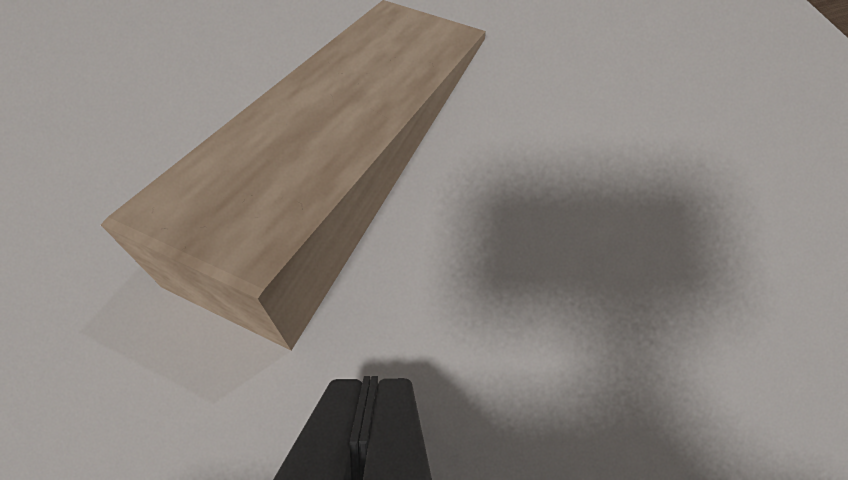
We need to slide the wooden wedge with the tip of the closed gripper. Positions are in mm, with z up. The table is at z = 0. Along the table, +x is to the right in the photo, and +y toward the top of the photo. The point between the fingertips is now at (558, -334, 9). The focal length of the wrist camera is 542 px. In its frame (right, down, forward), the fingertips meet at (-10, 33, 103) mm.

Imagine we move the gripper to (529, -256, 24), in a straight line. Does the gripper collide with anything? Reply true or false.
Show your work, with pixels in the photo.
Path of the gripper's tip: (372, 410) to (259, 61)
Height above the table: 9 mm to 24 mm
After 22 mm, a finger hits the wooden wedge at (297, 276).
Answer: true

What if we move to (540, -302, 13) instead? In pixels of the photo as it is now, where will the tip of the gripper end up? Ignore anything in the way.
(292, 252)
